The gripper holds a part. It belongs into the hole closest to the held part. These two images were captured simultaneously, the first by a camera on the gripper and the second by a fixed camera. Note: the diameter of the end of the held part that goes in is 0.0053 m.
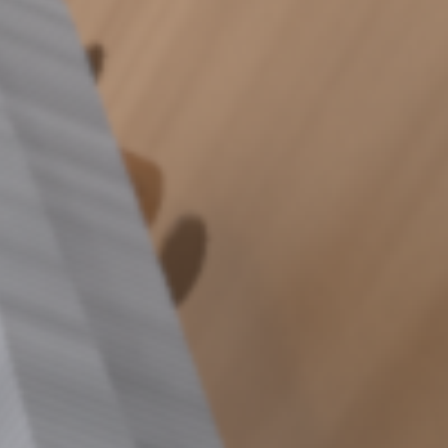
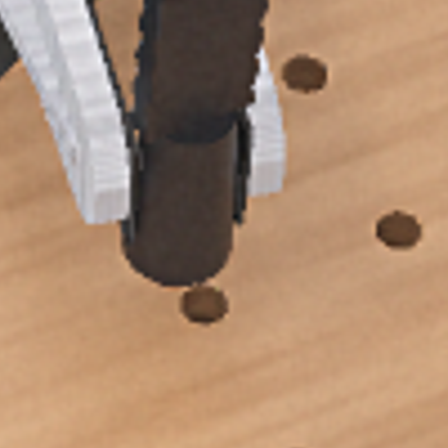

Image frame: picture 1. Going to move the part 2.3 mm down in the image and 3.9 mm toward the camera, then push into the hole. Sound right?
Not yet. That move goes the wrong way. Shift the part 2.3 mm down in the image and 3.9 mm away from the camera. Then guide it straight in.
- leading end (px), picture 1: (140, 205)
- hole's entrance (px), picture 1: (177, 262)
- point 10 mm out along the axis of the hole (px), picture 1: (34, 201)
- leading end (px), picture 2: (172, 272)
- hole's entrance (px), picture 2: (203, 303)
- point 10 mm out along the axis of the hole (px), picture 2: (209, 259)
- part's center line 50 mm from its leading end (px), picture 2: (201, 34)
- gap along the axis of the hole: 5.3 mm
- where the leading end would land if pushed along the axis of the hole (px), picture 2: (170, 295)
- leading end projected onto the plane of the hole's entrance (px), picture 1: (218, 238)
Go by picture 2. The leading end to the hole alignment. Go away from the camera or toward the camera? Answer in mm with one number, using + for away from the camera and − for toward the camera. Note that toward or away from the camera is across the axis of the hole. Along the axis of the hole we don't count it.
-0.5
